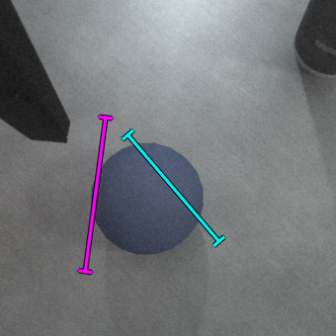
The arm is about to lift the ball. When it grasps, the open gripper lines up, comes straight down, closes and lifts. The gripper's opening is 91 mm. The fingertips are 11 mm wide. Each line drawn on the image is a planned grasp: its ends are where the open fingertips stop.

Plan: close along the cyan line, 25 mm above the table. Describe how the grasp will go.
It's held firmly, and lifts cleanly.
